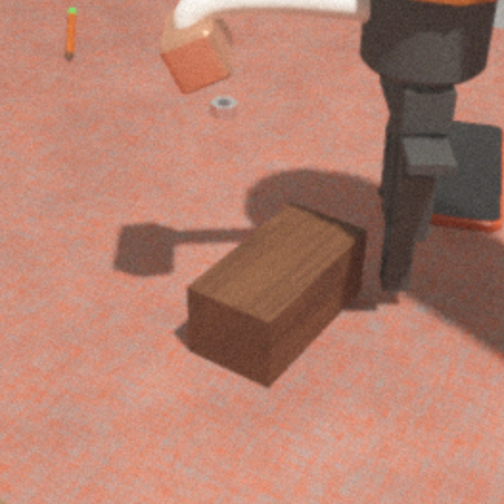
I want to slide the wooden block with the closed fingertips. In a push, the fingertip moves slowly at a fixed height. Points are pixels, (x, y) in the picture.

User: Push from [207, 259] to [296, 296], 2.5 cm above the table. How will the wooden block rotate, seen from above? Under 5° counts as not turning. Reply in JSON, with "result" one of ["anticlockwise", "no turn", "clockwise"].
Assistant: {"result": "anticlockwise"}
